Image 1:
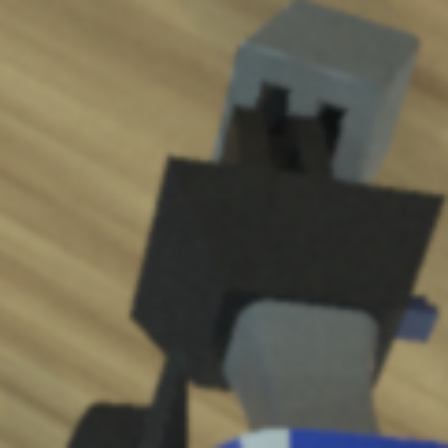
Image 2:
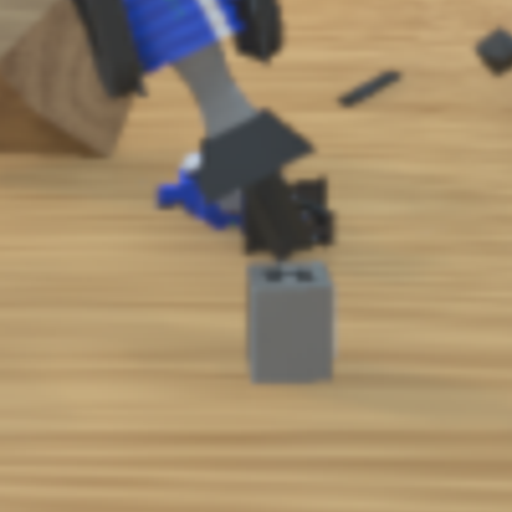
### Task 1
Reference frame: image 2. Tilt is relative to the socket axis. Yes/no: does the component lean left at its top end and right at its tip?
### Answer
yes

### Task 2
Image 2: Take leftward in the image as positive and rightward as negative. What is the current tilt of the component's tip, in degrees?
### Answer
-26°

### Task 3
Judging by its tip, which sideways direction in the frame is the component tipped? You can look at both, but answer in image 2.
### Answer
Right

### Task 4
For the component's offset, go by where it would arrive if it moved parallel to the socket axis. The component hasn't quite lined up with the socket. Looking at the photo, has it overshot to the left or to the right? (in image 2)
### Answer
It has overshot to the right.

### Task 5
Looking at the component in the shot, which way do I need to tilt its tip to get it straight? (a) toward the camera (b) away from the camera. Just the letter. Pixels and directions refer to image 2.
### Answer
b

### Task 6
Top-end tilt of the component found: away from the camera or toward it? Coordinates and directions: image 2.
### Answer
The top end is tilted 6° away from the camera.

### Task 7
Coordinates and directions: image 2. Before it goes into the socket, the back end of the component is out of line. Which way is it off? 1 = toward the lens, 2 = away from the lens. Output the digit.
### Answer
2
